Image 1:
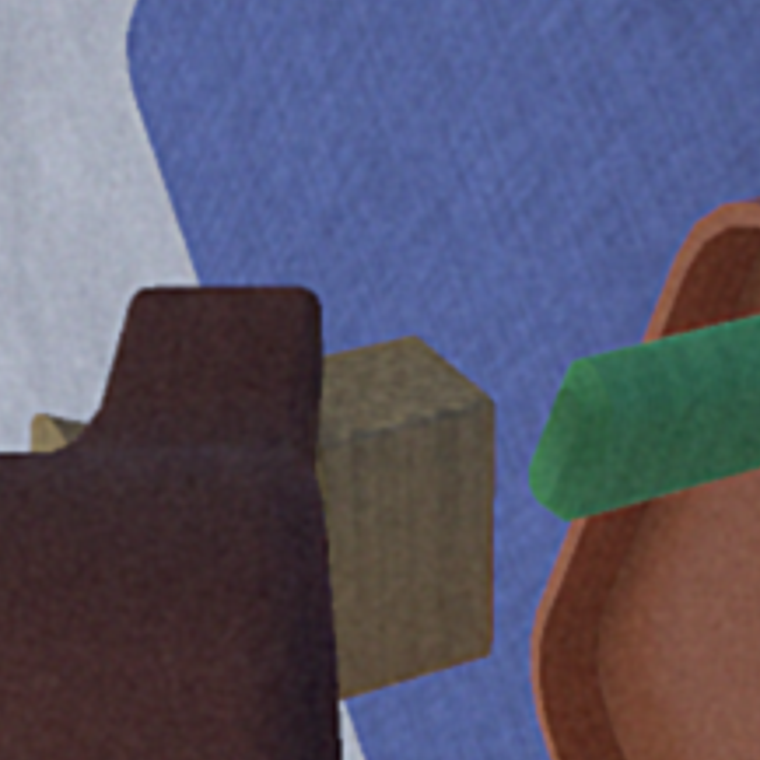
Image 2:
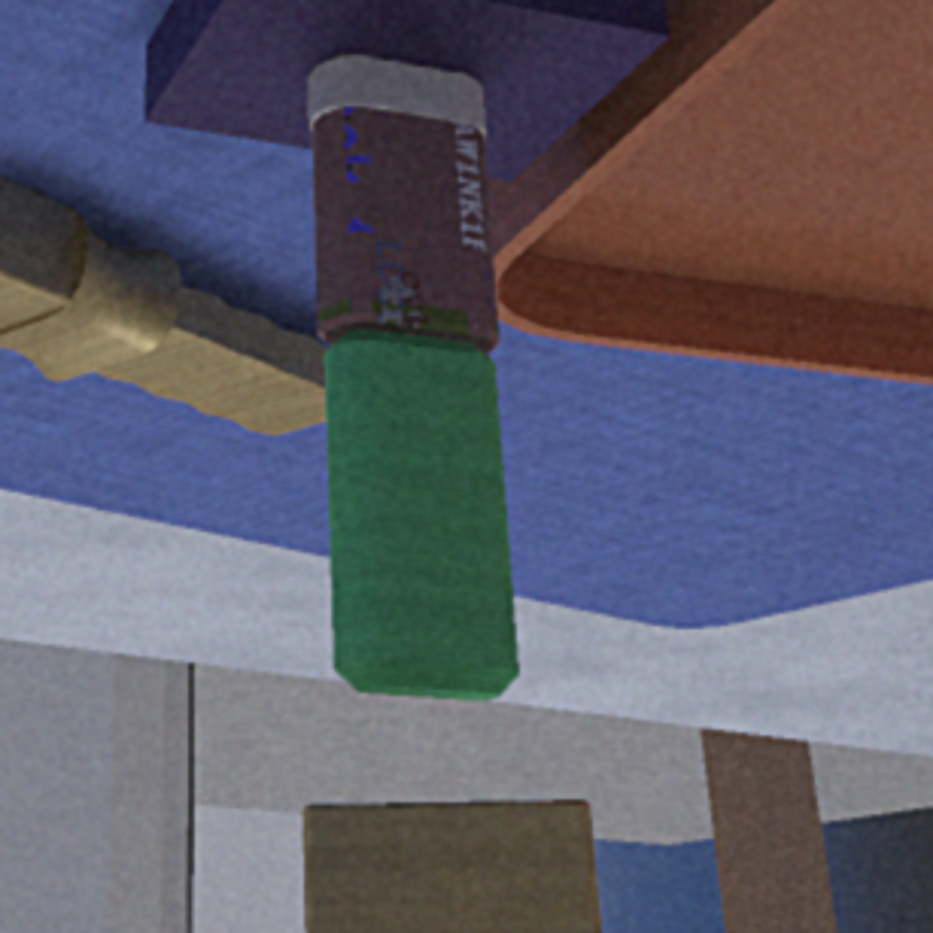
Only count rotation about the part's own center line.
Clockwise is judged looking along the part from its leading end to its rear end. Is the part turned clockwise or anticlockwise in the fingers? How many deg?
0 degrees
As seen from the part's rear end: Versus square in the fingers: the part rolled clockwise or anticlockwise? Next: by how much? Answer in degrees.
0 degrees
